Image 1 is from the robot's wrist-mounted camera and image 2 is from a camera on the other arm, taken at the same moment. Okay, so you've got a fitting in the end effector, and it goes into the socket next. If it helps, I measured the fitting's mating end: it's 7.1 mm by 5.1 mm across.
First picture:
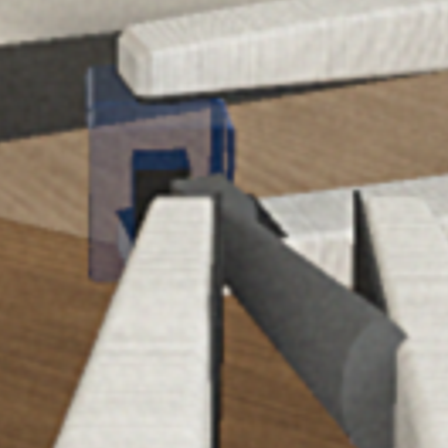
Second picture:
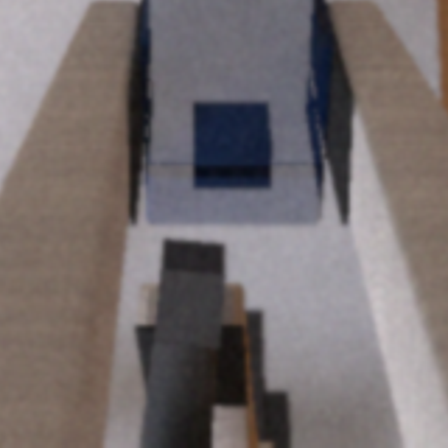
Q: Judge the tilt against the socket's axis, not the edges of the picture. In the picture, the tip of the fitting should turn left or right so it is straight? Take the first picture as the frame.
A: right

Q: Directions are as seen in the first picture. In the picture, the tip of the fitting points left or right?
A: left

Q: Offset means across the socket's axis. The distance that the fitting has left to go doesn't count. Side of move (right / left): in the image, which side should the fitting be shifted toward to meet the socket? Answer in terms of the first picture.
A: Left

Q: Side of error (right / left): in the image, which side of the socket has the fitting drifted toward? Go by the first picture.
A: Right

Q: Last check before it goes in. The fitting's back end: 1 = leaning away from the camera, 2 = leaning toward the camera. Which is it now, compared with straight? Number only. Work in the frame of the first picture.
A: 2

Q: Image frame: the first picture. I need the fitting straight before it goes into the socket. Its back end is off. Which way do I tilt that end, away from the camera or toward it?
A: Away from the camera.

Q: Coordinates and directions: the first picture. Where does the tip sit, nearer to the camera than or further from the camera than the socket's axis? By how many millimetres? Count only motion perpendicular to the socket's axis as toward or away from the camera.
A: nearer, 3 mm
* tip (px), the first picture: [196, 212]
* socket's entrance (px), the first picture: [162, 205]
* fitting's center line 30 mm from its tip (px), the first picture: [341, 351]
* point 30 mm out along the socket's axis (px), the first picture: [191, 366]
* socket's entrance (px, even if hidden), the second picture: [231, 165]
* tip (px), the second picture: [193, 255]
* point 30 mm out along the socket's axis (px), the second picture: [227, 350]
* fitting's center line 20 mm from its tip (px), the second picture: [178, 413]
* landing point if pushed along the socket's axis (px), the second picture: [193, 183]
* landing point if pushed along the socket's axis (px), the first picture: [185, 168]
